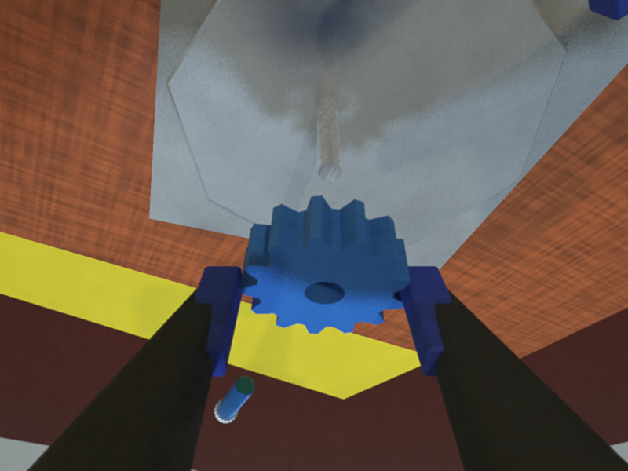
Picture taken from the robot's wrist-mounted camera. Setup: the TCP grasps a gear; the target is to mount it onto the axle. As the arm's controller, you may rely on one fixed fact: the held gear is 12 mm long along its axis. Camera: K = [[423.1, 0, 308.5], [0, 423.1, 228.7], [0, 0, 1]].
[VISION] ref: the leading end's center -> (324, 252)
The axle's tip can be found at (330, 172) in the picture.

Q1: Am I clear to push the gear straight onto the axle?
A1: No. Move the gear 2.4 mm right and 1.4 mm to the near side. Then guide it straight on.
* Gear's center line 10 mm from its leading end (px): (324, 285)
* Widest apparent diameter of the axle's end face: 24 px
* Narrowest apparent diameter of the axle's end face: 18 px
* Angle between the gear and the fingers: 17 deg
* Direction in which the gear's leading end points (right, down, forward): [0.03, -0.74, 0.67]
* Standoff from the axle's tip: 29.5 mm
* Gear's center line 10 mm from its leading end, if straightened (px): (325, 285)
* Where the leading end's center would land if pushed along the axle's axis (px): (322, 175)
